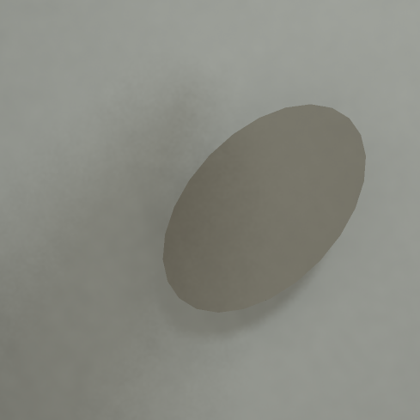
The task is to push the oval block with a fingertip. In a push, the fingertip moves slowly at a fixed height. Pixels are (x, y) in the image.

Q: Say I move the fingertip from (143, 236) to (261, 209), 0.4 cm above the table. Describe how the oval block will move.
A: It slides along with almost no turn.
